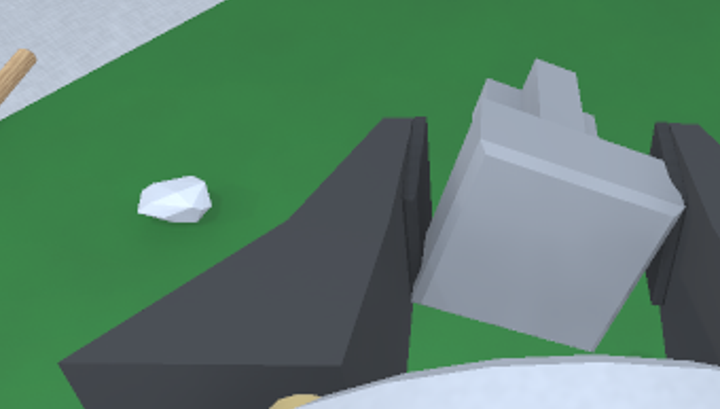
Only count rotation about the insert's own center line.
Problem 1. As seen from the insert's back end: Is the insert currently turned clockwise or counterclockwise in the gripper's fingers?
Clockwise

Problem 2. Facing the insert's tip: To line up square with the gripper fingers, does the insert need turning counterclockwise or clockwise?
Clockwise
